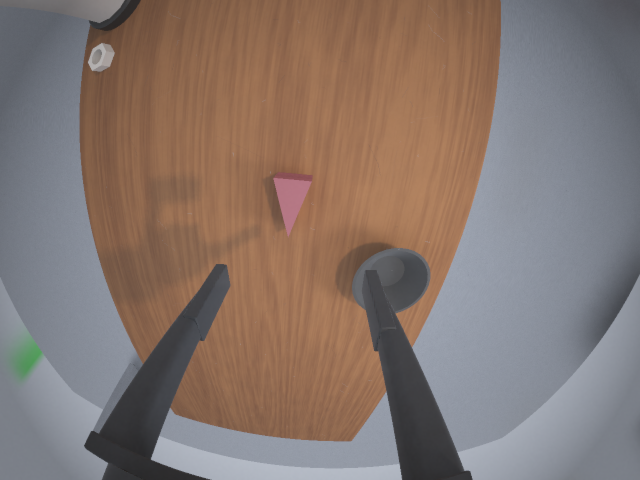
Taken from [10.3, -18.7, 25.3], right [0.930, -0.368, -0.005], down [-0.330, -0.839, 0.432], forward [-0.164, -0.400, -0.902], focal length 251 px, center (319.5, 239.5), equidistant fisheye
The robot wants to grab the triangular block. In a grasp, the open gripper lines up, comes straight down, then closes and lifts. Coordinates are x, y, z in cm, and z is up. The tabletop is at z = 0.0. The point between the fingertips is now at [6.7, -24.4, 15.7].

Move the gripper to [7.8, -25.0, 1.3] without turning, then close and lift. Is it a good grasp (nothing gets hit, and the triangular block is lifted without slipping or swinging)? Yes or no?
No

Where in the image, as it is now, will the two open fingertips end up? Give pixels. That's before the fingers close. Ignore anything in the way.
[289, 196] and [353, 198]

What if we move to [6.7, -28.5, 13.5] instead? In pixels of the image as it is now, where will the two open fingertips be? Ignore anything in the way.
[274, 307] and [376, 309]

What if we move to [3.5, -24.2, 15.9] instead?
[181, 291] and [299, 300]
